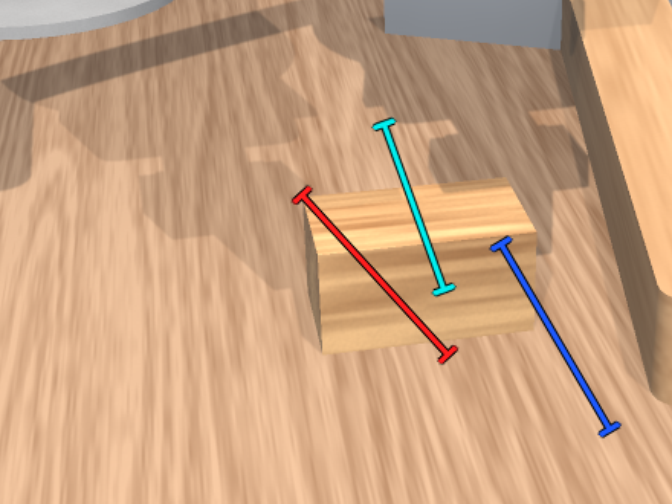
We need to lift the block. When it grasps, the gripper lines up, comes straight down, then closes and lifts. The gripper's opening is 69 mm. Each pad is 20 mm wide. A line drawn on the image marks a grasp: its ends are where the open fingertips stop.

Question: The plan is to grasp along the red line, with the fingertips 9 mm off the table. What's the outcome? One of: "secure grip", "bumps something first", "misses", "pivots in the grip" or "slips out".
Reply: secure grip
